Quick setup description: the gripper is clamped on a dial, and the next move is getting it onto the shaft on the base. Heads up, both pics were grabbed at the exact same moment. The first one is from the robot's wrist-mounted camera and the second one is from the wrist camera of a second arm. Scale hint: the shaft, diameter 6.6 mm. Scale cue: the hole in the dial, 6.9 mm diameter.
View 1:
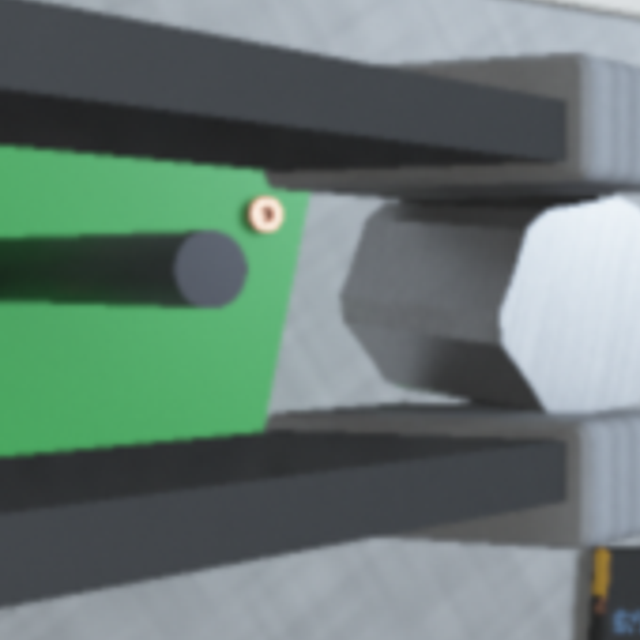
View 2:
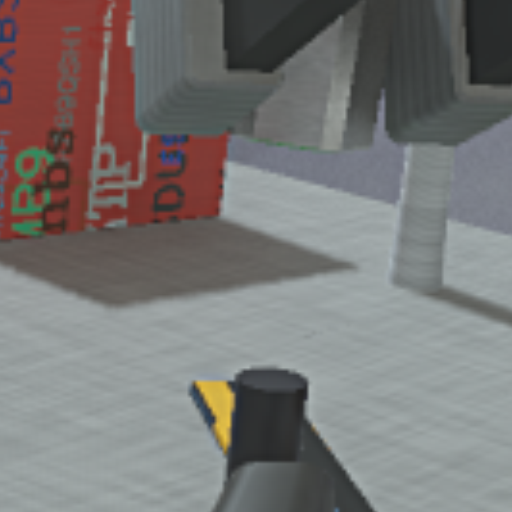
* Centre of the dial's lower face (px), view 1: (426, 289)
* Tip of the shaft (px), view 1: (211, 269)
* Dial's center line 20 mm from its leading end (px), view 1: (585, 307)
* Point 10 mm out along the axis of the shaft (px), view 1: (270, 269)
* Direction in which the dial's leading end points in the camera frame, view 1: [-0.61, -0.07, 0.79]
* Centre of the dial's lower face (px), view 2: (287, 134)
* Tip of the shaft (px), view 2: (272, 379)
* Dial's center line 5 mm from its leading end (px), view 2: (296, 81)
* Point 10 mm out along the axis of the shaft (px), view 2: (284, 272)
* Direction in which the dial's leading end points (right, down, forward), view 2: [-0.19, 0.97, 0.16]
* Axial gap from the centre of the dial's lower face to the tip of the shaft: 21.2 mm
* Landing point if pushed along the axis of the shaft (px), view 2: (263, 353)
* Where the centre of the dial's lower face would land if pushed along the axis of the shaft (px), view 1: (290, 287)
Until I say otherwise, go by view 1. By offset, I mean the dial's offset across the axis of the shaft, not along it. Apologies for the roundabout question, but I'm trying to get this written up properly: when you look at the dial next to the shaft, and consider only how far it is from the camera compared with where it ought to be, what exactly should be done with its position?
Move it closer to the camera
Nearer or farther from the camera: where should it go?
nearer
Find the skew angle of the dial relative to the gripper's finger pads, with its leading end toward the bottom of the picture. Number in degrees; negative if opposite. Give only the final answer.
-4
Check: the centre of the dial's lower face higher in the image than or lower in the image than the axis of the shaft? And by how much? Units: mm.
Lower, 1.5 mm
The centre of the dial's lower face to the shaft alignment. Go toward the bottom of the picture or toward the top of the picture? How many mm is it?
Up, 1.5 mm
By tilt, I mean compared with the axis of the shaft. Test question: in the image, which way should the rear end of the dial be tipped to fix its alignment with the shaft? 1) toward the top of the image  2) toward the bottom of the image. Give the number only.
1
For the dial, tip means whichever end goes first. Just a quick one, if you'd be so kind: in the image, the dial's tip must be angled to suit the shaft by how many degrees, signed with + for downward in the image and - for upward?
+3°
